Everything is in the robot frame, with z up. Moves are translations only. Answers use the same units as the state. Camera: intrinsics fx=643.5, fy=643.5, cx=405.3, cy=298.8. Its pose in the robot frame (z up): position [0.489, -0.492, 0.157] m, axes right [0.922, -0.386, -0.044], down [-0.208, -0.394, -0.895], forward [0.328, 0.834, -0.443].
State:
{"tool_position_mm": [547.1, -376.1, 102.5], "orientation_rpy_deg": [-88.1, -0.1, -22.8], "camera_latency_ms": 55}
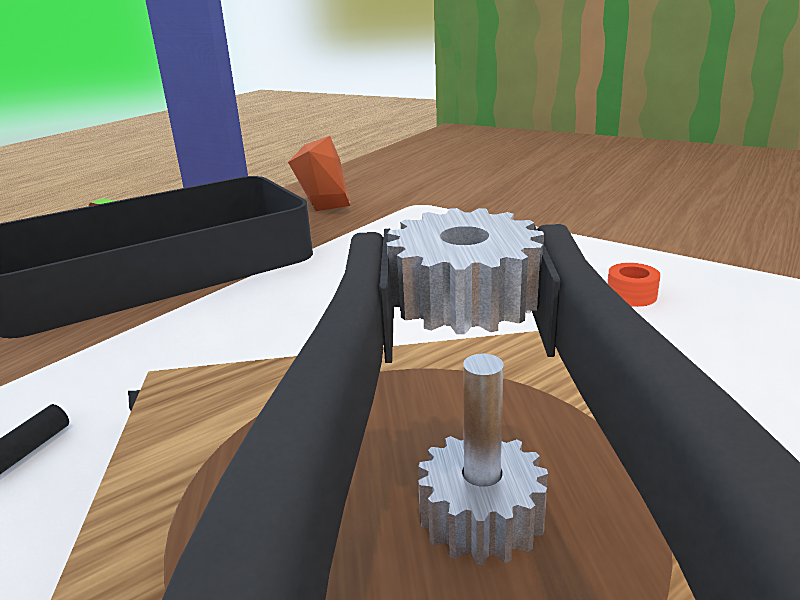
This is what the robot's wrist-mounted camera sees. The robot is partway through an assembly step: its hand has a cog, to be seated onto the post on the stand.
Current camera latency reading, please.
55 ms
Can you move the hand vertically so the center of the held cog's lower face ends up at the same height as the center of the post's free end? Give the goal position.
[547.1, -376.1, 86.1]
